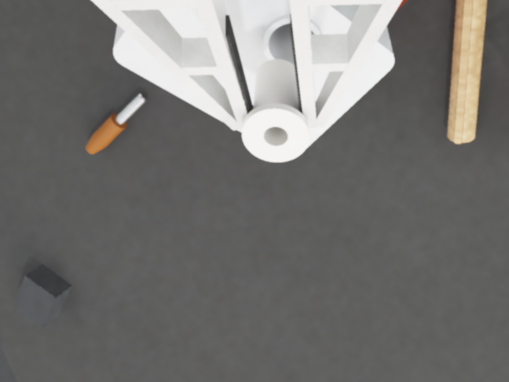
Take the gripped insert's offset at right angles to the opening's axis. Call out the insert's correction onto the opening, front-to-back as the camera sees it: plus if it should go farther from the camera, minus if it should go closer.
-1.6 mm
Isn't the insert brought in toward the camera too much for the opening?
No
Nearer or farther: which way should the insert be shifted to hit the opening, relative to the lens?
Nearer
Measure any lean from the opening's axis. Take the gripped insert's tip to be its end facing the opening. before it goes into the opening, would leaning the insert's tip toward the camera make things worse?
no
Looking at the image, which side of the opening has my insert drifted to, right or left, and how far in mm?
Left, 4.2 mm
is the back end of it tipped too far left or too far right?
left
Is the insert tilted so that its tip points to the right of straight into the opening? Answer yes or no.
yes
